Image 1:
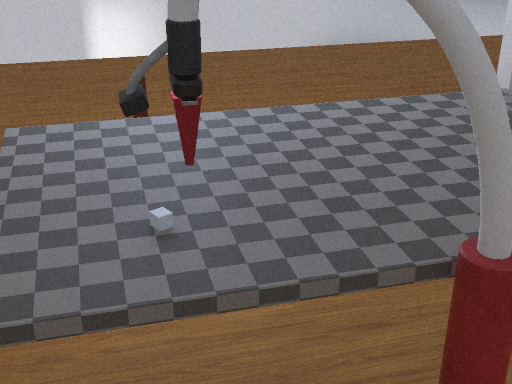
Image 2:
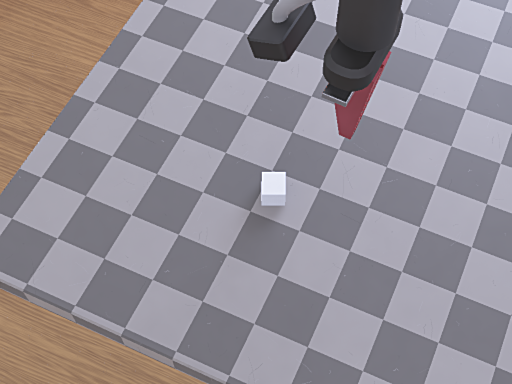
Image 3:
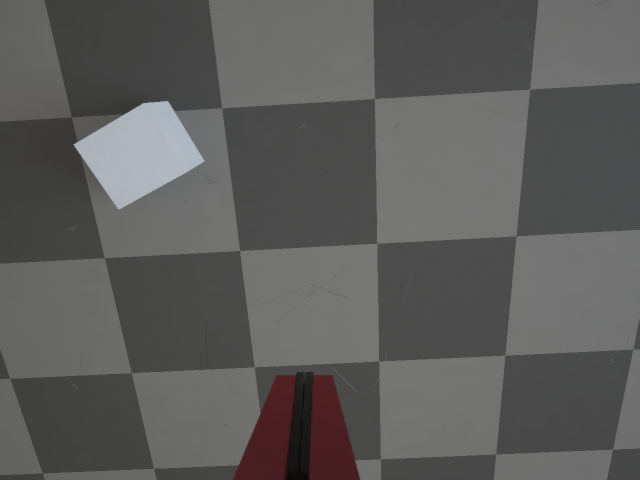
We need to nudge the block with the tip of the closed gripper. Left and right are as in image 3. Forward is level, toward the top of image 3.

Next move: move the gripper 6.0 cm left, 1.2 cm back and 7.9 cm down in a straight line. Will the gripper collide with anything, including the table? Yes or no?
Yes
